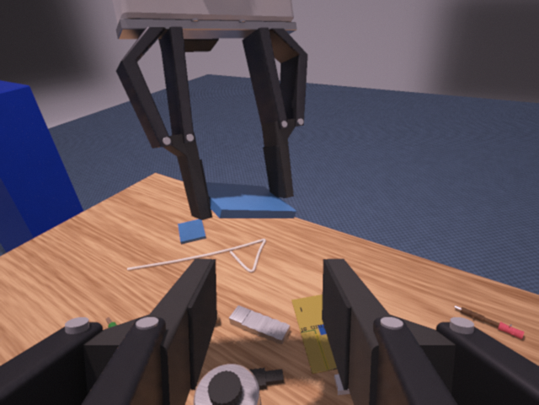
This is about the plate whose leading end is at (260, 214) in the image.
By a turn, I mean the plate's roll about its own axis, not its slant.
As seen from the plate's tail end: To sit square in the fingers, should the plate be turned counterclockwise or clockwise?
Clockwise

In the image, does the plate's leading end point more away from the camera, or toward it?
Toward

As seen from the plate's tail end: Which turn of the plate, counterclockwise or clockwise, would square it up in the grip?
Clockwise

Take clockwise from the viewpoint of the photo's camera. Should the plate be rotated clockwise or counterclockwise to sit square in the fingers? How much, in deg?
16° counterclockwise
